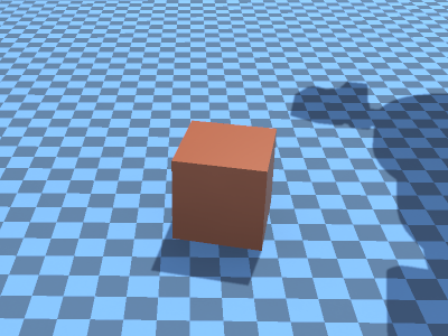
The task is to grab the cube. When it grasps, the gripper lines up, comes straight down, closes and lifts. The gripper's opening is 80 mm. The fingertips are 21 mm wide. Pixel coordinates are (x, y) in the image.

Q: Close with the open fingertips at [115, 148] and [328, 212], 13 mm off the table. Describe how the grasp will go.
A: It's held firmly, and lifts cleanly.
